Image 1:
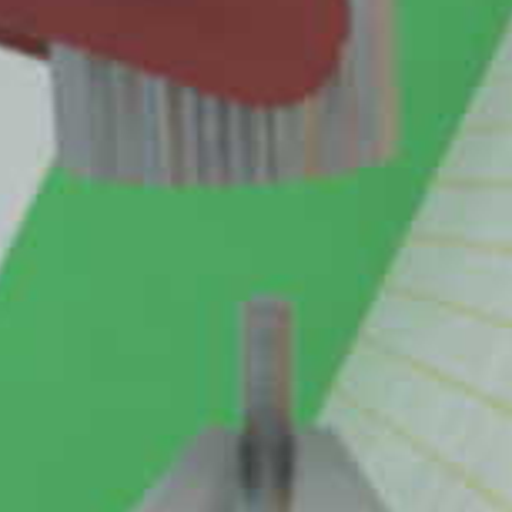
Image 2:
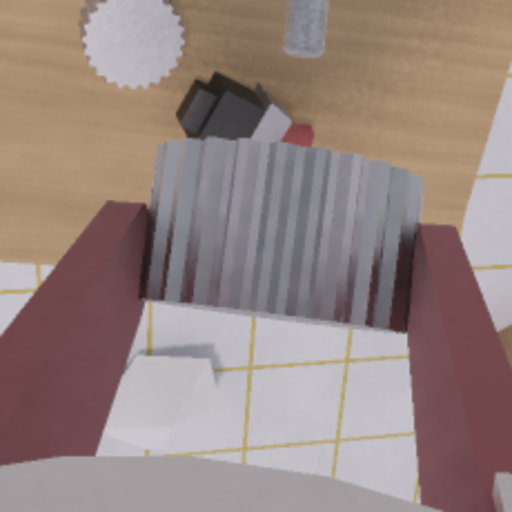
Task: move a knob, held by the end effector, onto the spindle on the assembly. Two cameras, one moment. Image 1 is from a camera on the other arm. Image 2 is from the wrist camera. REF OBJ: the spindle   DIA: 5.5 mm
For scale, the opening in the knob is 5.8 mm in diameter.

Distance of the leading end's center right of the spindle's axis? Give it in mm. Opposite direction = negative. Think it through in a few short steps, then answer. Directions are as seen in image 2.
Leading end at (291, 167), spindle at (303, 53)
Gap along the axis ≈ 15.8 mm
Pushed straight on, it lands at (303, 47)
Its miss has a component of 0.8 px left
Scale that way ≈ 7.52 px/mm
Offset = 0.8 / 7.52 = 0.1 mm
Answer: -0.1
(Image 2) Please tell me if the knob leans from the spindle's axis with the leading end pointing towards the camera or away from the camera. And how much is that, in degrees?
away, 3°
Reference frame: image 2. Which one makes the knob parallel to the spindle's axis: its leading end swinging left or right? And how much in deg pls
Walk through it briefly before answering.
Leading end at (291, 167)
10 mm back along its center line: (281, 242)
If it were straight, that would be at (284, 243)
The difference has a component of 2.5 px left
At about 7.66 px/mm, that's 2.5 / 7.66 = 0.3 mm
Its rear end leans asin(0.3 / 10) = 2° that way, so its leading end points right
Answer: left, 2°
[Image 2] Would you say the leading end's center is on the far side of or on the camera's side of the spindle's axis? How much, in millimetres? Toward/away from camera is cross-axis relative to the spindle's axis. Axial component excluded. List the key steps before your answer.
Image 2: leading end at (291, 167), spindle at (303, 53)
Image 1: leading end at (228, 154), spindle at (266, 299)
Let g be the gap along the axis, d the offset away from image 2's camera, and s the offset to the right in image 2
s ≈ -0.1 mm
In image 2 it looks 14.6 mm out along the axis: 0.98 g + 0.21 d = 14.6
In image 1 it looks -3.8 mm across the axis (right is positive): 0.92 d - 0.38 s = -3.8
Solving: g = 15.8 mm, d = -4.2 mm
Answer: camera's side, 4.2 mm
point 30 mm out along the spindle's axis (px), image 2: (281, 275)
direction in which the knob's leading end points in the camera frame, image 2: [0.13, -0.99, 0.07]
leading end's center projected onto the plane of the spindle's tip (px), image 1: (230, 303)
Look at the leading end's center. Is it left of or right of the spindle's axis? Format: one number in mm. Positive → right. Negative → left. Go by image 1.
-3.9
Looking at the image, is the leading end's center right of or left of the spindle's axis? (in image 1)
left
